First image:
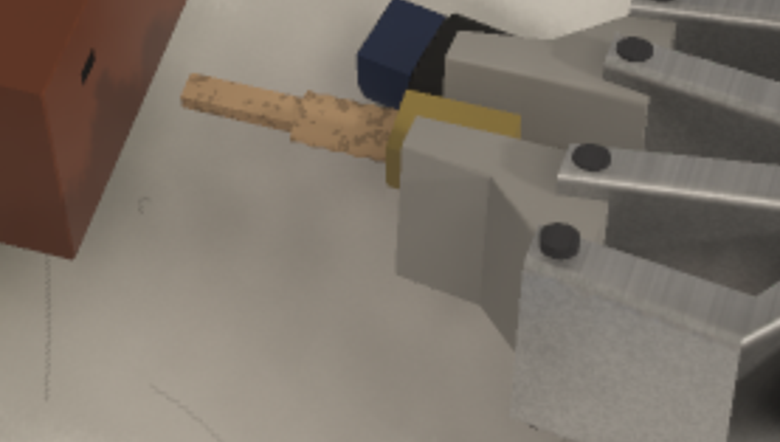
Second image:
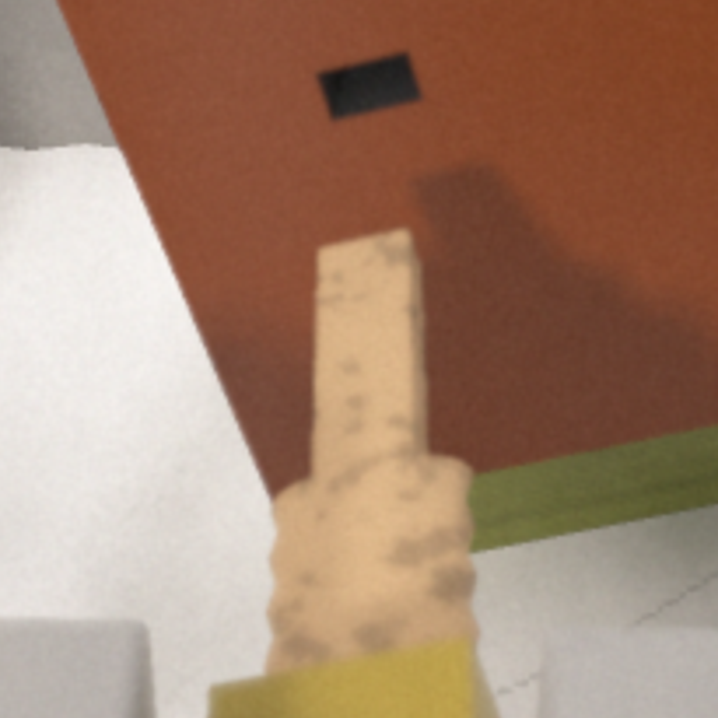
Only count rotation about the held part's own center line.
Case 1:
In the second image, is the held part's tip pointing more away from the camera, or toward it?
Away
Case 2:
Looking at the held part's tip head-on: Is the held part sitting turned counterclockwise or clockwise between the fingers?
Clockwise
